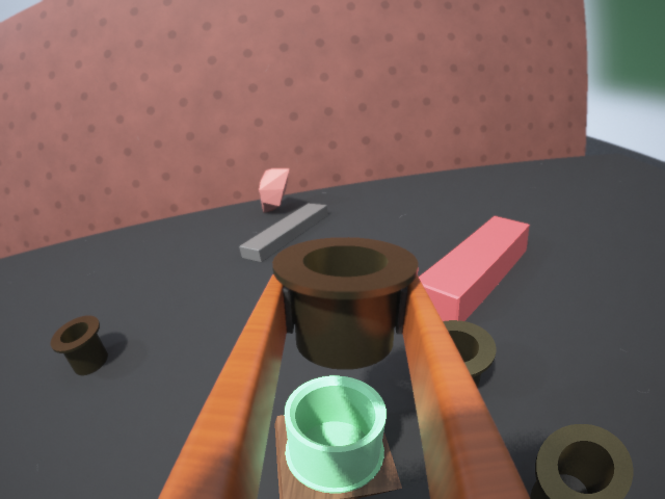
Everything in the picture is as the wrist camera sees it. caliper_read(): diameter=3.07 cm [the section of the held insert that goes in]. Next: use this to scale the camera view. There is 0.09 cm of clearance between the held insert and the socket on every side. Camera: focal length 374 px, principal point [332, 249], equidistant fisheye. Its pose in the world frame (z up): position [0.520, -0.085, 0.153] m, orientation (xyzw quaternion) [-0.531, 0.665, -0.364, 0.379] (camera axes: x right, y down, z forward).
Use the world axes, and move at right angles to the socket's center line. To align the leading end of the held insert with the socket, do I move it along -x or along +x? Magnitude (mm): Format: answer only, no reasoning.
+x, 7 mm
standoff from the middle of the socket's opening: 43 mm
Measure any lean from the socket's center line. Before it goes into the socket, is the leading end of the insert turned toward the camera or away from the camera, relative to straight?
toward
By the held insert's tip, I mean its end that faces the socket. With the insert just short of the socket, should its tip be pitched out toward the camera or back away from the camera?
Back away from the camera
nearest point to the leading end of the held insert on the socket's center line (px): [336, 327]
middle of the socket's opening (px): [335, 410]
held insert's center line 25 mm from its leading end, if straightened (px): [346, 270]
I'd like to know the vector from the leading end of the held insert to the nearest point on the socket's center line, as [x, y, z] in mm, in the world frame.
[6.9, 1.5, 0.2]
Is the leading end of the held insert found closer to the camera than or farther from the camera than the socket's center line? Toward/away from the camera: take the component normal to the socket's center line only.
closer
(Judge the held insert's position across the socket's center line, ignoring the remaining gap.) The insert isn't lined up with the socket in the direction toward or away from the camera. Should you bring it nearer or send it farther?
Farther
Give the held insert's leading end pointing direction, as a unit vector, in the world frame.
[-0.10, 0.13, -0.99]
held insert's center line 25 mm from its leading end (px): [345, 266]
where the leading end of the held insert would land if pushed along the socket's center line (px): [342, 423]
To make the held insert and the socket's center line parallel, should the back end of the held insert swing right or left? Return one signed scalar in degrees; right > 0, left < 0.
1
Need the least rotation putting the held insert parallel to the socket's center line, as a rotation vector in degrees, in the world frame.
[0, -6, -1]
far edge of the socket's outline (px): [336, 382]
